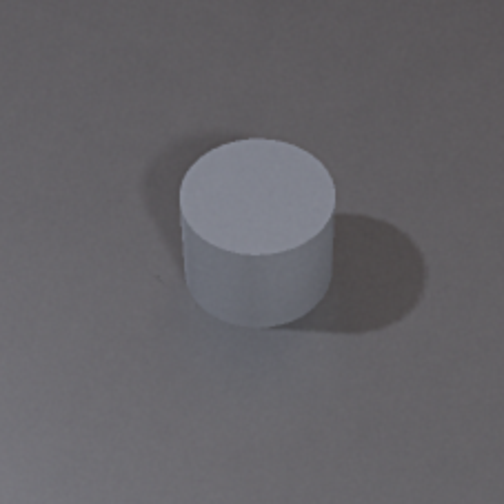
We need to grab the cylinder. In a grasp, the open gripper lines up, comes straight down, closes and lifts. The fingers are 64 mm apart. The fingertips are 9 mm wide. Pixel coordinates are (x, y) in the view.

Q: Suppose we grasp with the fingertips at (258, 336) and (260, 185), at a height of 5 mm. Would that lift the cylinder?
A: Yes.
